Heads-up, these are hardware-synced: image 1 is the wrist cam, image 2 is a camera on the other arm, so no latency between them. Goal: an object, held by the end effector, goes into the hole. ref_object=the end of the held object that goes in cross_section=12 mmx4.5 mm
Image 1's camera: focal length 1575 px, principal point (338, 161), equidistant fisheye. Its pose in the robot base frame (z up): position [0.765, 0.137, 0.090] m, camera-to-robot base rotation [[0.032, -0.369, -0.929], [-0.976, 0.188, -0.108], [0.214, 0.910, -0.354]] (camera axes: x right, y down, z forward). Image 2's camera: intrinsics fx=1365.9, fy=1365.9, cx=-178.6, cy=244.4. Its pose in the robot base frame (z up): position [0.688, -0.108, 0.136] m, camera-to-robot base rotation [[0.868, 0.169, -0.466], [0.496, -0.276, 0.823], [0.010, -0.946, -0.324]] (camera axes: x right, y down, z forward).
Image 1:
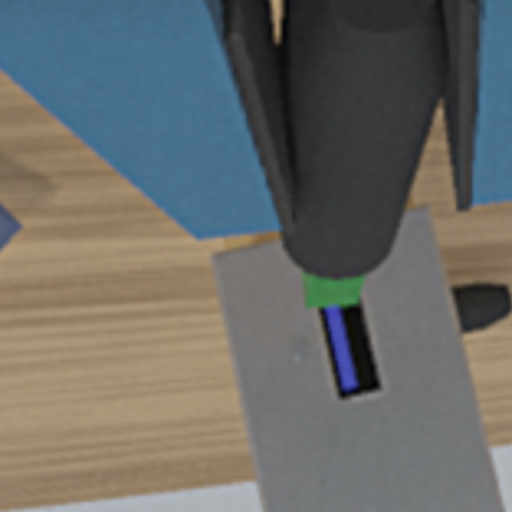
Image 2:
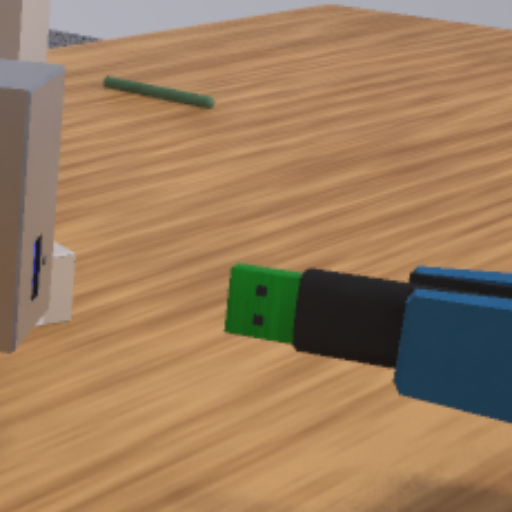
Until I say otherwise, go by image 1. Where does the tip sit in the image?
(324, 237)
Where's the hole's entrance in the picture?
(348, 340)
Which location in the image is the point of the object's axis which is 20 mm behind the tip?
(339, 153)
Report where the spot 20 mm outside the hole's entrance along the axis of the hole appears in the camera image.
(335, 287)
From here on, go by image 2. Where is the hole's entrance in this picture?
(36, 268)
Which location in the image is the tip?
(230, 297)
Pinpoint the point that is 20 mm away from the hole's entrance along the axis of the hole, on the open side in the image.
(143, 284)
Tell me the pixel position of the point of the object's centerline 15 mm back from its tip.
(318, 312)
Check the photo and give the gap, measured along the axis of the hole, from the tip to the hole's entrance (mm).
35.4
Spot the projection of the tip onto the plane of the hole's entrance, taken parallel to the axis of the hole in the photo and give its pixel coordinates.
(36, 267)
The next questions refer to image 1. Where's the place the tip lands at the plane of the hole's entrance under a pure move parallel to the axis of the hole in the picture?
(348, 340)
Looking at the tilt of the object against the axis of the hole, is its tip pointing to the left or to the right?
left
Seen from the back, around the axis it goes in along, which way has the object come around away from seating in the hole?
Clockwise
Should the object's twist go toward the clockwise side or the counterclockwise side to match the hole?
counterclockwise
